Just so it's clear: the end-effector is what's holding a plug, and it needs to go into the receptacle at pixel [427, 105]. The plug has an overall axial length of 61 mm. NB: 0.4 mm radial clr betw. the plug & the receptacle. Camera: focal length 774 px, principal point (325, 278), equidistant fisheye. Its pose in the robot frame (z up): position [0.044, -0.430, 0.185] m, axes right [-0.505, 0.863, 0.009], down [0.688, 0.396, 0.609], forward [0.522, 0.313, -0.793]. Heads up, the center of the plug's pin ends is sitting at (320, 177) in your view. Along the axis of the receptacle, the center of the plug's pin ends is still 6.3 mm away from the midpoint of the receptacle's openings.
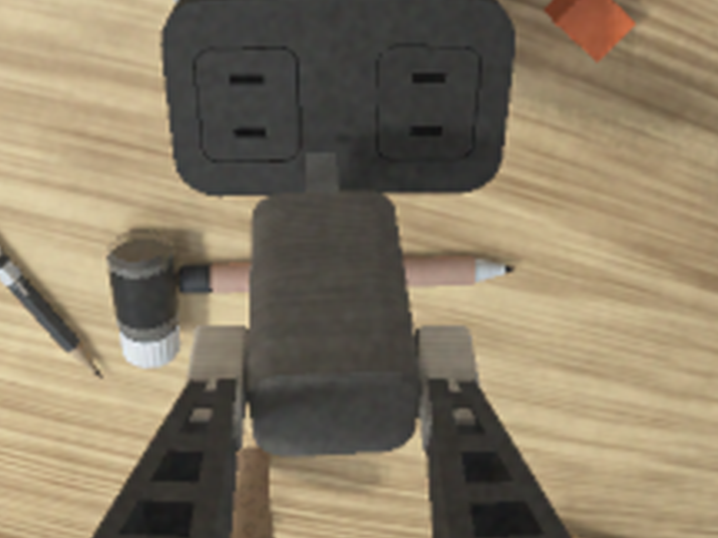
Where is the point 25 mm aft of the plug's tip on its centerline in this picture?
(325, 261)
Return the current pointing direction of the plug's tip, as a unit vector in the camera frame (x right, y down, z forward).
[-0.04, -0.74, 0.67]
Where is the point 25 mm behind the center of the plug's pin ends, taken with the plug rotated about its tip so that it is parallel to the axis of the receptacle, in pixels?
(320, 243)
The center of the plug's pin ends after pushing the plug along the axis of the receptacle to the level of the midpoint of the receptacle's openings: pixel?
(320, 162)
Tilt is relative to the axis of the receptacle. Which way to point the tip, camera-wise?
Away from the camera.
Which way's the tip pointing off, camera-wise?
Toward the camera.
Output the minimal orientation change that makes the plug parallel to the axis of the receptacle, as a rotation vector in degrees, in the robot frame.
[7, -8, 0]
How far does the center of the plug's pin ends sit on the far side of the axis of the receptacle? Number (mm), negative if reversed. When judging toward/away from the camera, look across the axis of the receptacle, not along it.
10.6
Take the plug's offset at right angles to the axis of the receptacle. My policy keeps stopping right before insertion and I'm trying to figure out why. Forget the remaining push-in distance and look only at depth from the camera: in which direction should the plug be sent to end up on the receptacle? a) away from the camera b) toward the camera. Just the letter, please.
b
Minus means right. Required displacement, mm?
-24.9 mm
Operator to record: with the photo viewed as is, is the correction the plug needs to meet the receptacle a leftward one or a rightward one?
Rightward
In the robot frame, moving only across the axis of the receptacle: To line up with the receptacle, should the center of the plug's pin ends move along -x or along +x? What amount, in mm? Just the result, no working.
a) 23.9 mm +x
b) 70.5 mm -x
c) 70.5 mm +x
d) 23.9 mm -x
d
